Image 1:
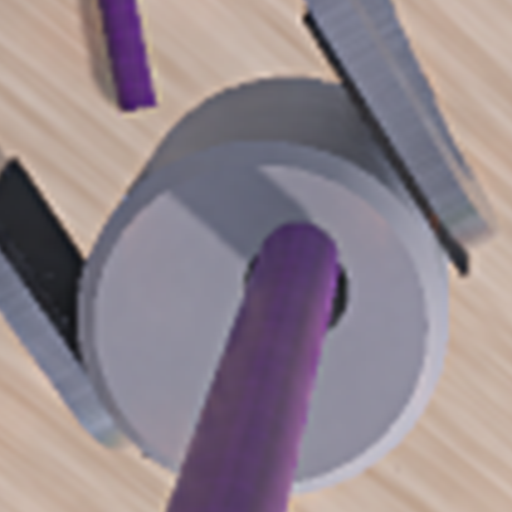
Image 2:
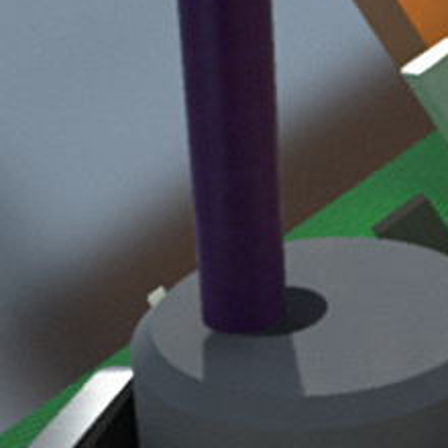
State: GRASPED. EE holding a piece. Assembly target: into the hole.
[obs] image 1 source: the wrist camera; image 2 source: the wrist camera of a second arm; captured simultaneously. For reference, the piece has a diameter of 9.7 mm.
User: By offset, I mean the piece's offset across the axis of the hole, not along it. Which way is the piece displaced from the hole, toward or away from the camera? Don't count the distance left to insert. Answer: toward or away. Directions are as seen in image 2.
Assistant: toward

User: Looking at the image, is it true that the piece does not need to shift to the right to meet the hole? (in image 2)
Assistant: No

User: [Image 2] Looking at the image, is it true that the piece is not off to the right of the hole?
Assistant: Yes

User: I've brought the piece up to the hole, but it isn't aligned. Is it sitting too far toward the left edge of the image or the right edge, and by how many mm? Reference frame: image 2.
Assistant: The left edge, 3.3 mm
